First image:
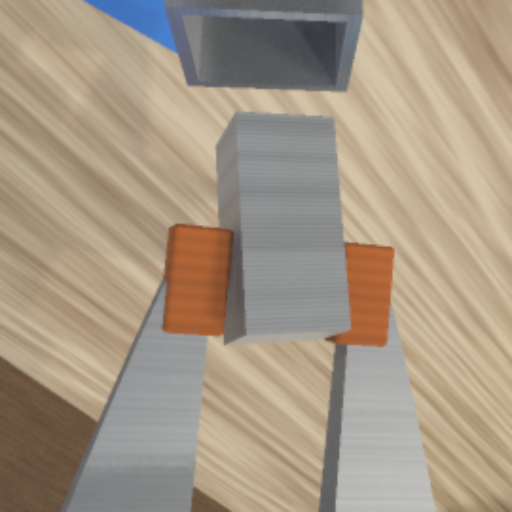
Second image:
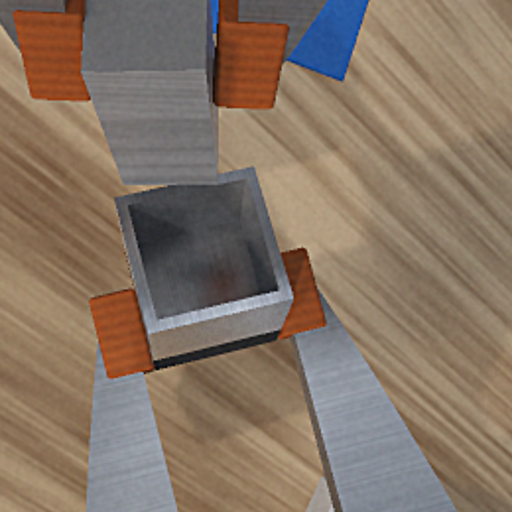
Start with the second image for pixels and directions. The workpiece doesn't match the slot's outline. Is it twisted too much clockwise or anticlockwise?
clockwise
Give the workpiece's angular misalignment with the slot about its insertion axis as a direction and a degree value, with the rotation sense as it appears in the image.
clockwise 16 deg
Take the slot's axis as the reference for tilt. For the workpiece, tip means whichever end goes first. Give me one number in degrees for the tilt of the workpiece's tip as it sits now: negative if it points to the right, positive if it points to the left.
-5°
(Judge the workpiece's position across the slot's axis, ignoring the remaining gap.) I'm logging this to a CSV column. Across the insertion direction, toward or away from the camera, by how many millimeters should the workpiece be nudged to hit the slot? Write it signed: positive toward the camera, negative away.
17.0
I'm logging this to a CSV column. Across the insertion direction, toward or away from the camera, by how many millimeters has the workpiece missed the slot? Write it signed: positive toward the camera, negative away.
-17.0
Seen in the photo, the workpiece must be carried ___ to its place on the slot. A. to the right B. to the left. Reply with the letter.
A
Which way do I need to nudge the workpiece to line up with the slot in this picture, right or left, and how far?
Right, 5.2 mm
